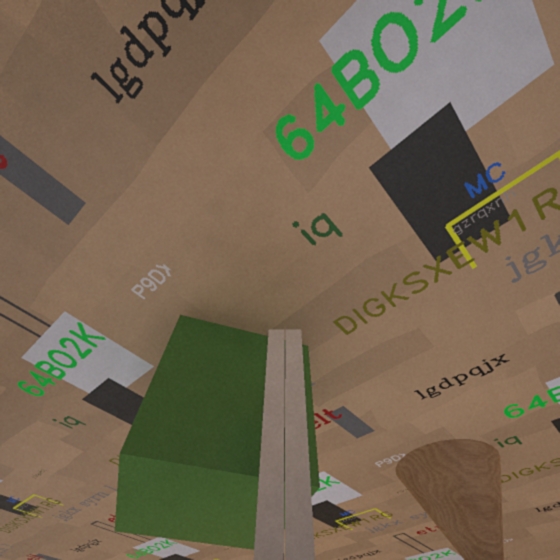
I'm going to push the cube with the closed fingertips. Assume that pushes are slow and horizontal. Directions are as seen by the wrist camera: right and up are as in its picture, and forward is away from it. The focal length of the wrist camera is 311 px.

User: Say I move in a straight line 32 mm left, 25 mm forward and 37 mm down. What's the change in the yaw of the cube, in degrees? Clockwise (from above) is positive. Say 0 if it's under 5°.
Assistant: -22

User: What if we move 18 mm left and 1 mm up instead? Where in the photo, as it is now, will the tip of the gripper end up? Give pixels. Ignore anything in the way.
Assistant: (226, 339)

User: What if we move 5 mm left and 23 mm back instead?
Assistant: (264, 361)
